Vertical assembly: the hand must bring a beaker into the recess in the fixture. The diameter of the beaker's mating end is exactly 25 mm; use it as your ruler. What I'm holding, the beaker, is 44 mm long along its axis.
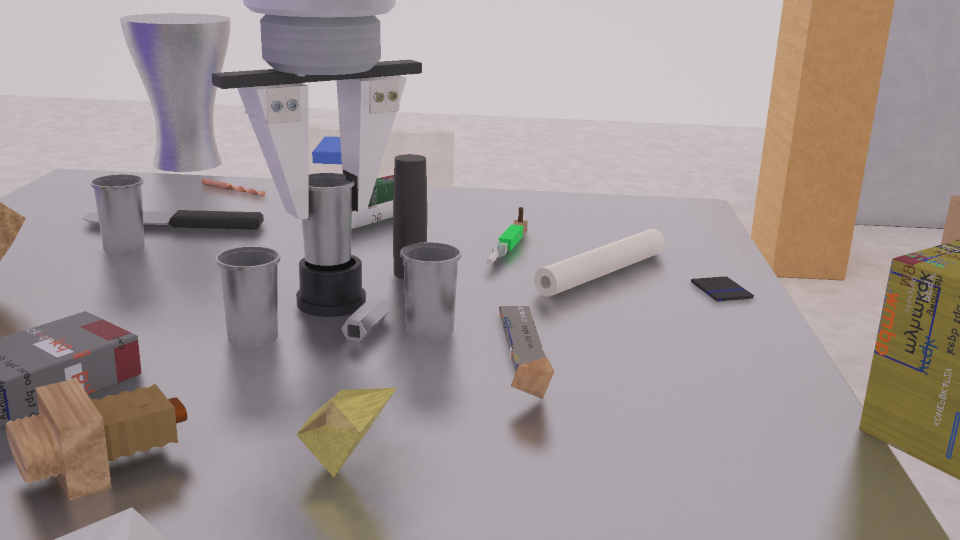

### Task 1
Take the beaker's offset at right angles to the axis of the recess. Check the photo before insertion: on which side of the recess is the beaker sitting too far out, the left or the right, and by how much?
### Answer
The left, 1.1 mm
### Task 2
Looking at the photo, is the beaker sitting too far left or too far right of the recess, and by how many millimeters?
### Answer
Too far left, 1.1 mm
